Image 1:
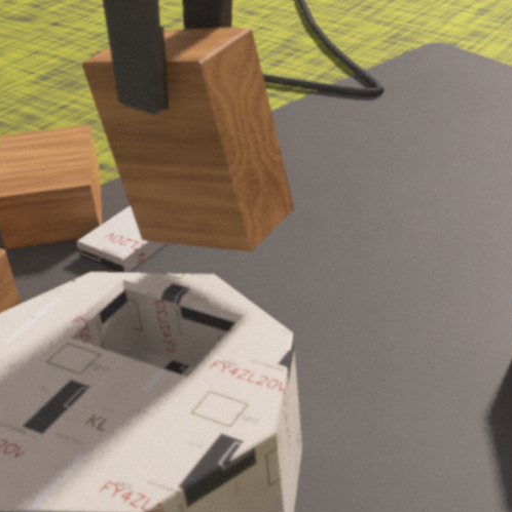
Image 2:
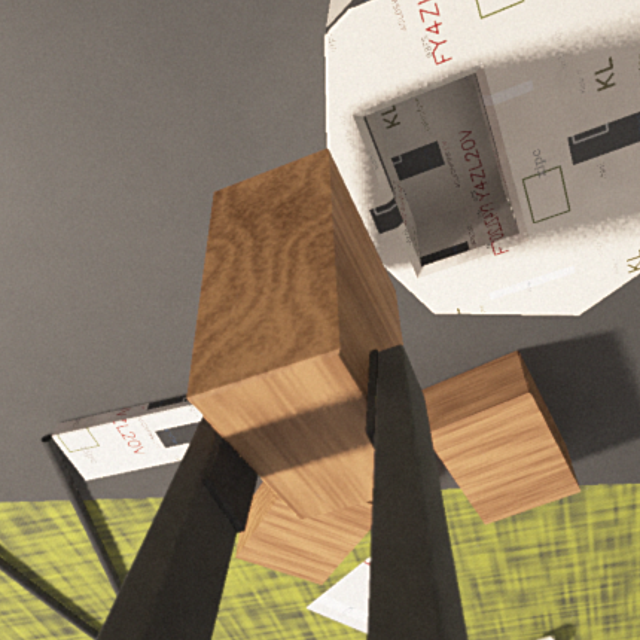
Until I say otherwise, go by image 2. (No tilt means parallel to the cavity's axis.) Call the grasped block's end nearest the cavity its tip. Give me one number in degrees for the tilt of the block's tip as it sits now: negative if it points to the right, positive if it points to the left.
+3°

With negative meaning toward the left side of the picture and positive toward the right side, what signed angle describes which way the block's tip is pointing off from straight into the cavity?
-3°

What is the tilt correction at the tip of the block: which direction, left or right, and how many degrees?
Right, 3°

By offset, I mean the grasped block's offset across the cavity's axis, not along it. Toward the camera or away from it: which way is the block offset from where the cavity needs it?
Away

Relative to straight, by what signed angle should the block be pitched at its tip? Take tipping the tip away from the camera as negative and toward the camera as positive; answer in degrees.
-9°

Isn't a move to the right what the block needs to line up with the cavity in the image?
Yes
